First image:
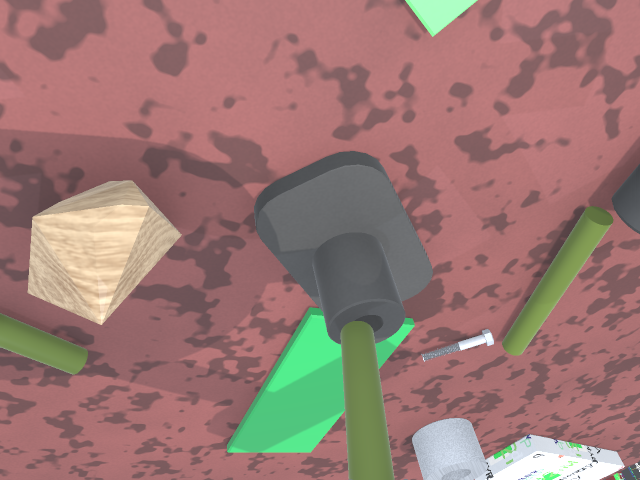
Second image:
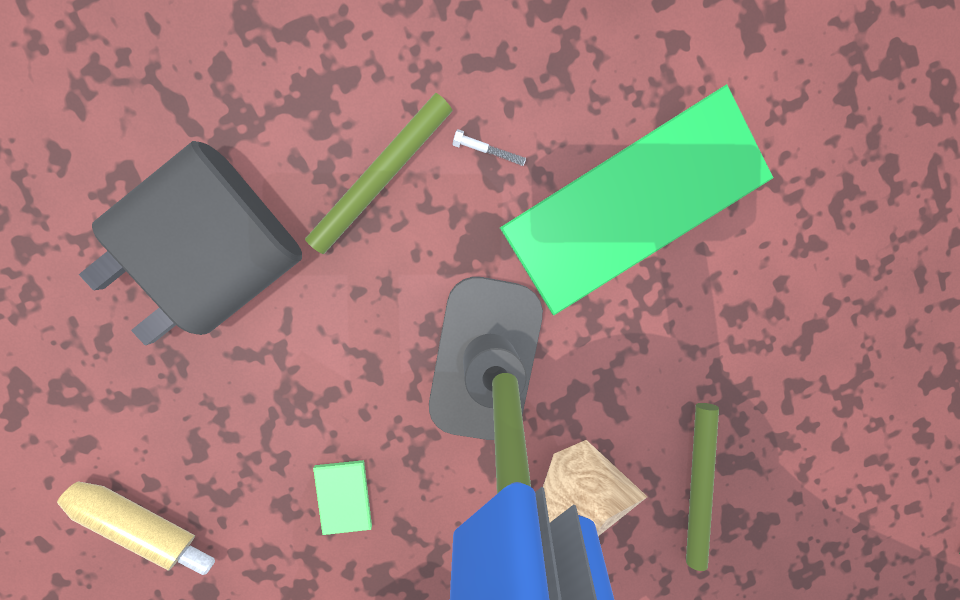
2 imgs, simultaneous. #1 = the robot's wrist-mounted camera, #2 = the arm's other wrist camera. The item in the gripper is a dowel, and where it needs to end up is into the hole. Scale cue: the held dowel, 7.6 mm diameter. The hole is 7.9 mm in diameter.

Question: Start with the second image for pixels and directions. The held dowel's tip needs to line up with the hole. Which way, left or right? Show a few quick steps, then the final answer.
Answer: Tip at (505, 383), hole at (495, 378)
Gap along the axis ≈ 1.5 mm
Pushed straight in, it lands at (504, 381)
Its miss has a component of 7.3 px right
Scale that way ≈ 3.39 px/mm
Offset = 7.3 / 3.39 = 2.2 mm
Answer: Left

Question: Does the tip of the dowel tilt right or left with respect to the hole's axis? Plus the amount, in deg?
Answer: Right, 9°

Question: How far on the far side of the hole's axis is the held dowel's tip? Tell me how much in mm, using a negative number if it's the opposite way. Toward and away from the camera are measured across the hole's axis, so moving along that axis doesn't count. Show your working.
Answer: The second image: tip at (505, 383), hole at (495, 378)
The first image: tip at (357, 334), hole at (366, 325)
Let g be the gap along the axis, d the offset away from the second image's camera, and s the offset to the right in the second image
s ≈ 2.2 mm
In the second image it looks 2.0 mm out along the axis: 0.32 g + 0.95 d - 0.02 s = 2.0
In the first image it looks 1.4 mm out along the axis: 0.84 g - 0.41 d + 0.36 s = 1.4
Solving: g = 1.5 mm, d = 1.6 mm
Answer: 1.6

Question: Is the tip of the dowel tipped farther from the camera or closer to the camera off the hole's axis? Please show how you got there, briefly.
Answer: Tip at (505, 383)
30 mm back along its center line: (512, 465)
If it were straight, that would be at (520, 425)
The difference has a component of 39.2 px farther from the camera
At about 4.13 px/mm, that's 39.2 / 4.13 = 9.5 mm
Its back end leans asin(9.5 / 30) = 18° that way, so its tip points closer to the camera
Answer: Closer
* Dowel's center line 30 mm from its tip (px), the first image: (367, 437)
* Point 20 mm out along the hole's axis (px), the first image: (389, 405)
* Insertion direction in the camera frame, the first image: [-0.17, -0.72, 0.68]
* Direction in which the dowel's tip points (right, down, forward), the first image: [0.00, -0.47, 0.88]
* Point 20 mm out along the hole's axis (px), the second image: (503, 403)
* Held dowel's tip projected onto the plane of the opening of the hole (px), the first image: (355, 328)
